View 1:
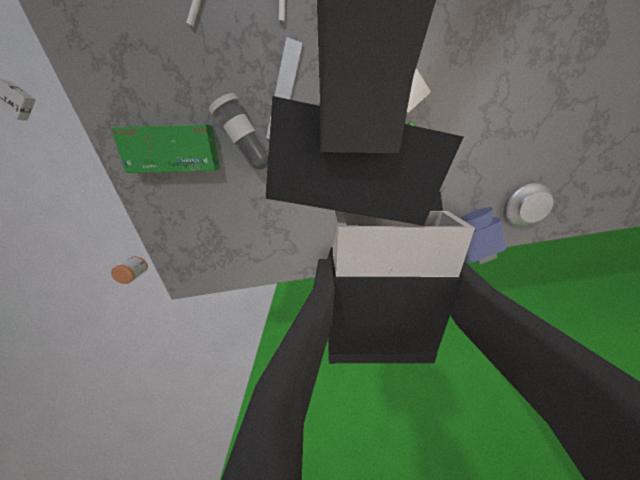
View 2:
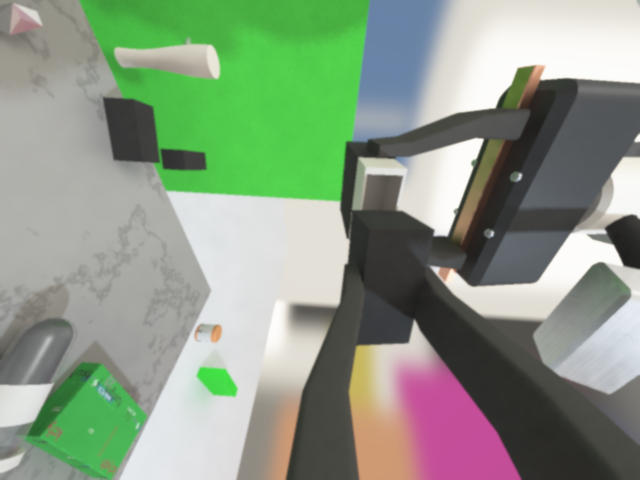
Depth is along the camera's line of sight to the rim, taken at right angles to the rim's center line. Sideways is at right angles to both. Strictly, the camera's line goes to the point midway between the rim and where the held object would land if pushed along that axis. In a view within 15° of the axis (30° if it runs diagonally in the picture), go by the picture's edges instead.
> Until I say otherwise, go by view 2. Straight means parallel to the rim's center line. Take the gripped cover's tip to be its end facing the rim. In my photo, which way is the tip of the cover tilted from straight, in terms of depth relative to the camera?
Away from the camera

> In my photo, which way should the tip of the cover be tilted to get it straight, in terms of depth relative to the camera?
Toward the camera

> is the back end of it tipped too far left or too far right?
right

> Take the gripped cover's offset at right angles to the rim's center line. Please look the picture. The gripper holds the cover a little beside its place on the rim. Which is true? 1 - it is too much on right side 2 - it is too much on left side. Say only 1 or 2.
2

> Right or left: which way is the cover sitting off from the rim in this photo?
left

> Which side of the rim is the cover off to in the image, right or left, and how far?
Left, 10.9 mm

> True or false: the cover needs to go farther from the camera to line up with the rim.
False

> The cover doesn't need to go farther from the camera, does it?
No, it doesn't.
